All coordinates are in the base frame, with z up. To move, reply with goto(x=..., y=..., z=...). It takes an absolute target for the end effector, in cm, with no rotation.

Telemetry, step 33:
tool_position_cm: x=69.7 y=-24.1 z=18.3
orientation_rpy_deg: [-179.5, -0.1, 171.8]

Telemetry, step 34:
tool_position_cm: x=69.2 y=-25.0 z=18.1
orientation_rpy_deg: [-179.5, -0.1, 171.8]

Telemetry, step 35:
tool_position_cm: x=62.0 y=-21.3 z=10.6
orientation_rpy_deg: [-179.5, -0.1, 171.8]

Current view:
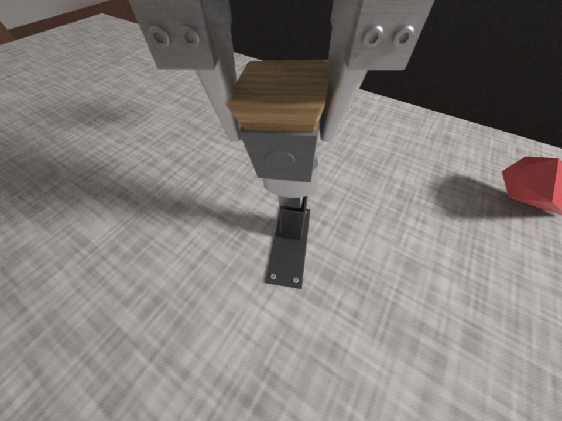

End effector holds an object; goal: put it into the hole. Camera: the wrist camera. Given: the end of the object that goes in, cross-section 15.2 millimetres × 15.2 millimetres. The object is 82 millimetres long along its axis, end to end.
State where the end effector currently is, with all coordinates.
x=62.0 y=-21.3 z=10.6
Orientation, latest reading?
[-179.5, -0.1, 171.8]
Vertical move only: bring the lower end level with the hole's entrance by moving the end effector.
goto(x=62.0, y=-21.3, z=10.2)
